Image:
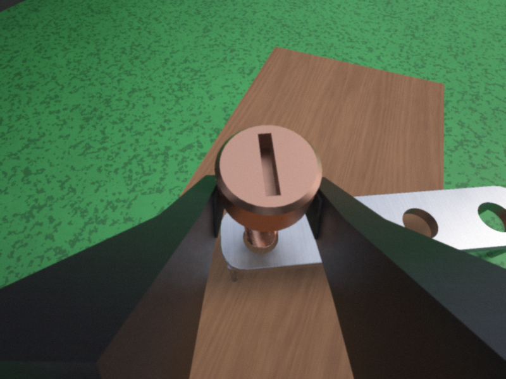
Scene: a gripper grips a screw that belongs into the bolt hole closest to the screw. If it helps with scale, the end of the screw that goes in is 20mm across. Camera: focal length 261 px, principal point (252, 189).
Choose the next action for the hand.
Tilt the screw's top 4 degrees farther from the camera, pivoting on its lower end. Move the screw 2 mm closer to the camera. Then push it straight in.
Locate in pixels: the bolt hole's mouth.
(260, 236)
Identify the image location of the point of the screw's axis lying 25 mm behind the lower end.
(262, 217)
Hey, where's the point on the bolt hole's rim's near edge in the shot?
(259, 253)
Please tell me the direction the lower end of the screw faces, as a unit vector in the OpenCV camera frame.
[-0.01, 0.47, 0.88]
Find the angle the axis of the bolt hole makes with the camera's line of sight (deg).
22
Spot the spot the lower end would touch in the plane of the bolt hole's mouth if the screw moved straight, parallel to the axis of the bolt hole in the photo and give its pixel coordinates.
(260, 234)
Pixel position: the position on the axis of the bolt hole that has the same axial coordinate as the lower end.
(260, 235)
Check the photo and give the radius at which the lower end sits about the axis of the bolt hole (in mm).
2
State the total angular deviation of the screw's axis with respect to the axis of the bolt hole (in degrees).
4
